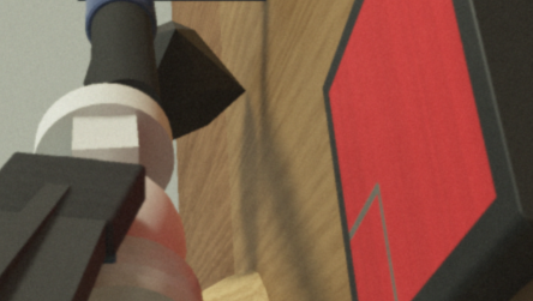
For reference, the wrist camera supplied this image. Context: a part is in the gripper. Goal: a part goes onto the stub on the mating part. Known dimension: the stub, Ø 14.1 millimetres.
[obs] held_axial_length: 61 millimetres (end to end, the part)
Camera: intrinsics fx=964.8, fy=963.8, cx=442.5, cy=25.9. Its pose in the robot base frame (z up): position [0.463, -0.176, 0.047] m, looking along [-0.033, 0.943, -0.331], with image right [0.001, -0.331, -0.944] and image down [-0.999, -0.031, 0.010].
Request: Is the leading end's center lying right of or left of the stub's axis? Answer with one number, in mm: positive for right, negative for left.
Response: -4.0
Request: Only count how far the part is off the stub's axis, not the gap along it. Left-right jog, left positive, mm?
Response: -4.0 mm
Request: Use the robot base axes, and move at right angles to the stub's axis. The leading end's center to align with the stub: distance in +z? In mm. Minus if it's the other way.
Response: -4.1
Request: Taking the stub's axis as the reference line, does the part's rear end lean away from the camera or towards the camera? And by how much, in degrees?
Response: Towards, 2°
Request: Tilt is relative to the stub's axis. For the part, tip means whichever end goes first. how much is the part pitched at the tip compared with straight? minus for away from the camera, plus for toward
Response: -2°
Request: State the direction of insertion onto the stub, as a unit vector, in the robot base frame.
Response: [0.35, 0.94, 0.00]
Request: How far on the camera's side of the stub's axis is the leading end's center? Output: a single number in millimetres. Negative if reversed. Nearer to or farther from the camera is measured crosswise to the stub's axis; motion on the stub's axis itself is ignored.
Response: 6.4
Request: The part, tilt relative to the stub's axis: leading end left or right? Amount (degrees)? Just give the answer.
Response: 0°
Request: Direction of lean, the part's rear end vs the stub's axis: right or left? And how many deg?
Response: 0°
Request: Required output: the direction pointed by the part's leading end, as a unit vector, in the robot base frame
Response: [0.31, 0.95, 0.00]
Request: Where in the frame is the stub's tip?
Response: (126, 109)
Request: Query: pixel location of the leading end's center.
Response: (105, 141)
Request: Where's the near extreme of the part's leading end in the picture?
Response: (102, 83)
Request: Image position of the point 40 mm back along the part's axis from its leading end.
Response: (107, 267)
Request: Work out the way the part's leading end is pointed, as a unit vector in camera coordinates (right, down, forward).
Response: [-0.32, -0.34, 0.88]
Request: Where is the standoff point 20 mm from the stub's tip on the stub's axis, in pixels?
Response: (128, 157)
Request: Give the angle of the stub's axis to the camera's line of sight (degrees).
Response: 27°
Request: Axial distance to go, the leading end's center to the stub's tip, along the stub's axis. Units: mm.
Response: 24.9 mm
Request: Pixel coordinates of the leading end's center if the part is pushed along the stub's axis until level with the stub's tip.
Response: (104, 82)
